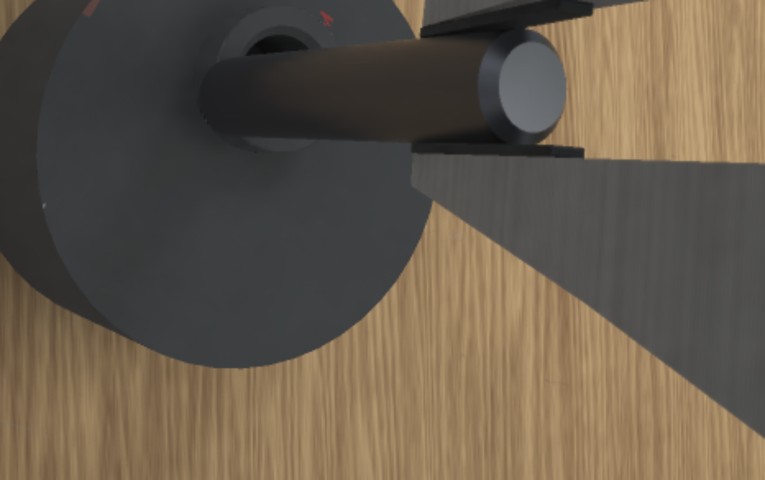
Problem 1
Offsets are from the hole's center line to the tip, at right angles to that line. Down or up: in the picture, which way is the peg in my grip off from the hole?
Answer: down
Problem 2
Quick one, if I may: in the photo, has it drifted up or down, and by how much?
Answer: Down, 3 mm
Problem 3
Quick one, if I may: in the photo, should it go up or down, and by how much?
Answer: Up, 3 mm
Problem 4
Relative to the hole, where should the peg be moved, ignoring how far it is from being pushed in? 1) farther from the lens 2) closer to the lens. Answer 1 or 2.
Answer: 1
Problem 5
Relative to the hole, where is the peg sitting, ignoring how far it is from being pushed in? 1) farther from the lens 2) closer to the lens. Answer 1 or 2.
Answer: 2
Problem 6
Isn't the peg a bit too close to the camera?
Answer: Yes
